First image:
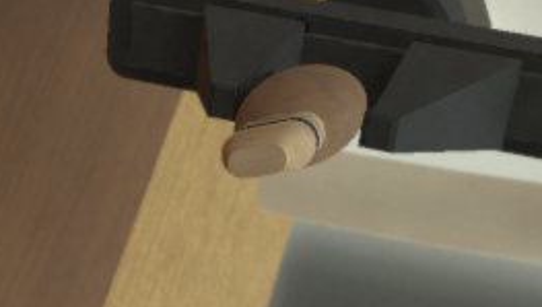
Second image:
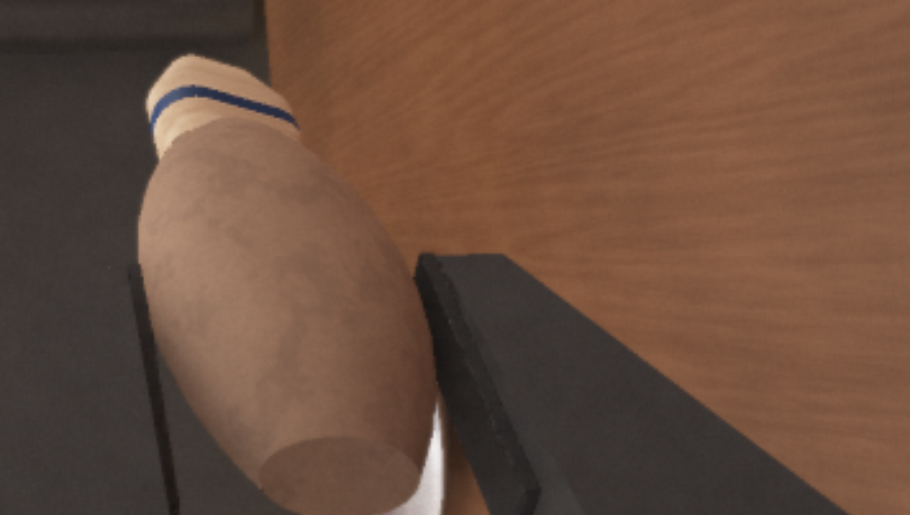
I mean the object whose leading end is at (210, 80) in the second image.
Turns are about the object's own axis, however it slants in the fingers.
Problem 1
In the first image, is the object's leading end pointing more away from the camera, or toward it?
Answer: toward
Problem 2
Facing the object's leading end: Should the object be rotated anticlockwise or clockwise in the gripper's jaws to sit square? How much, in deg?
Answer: clockwise, 21°
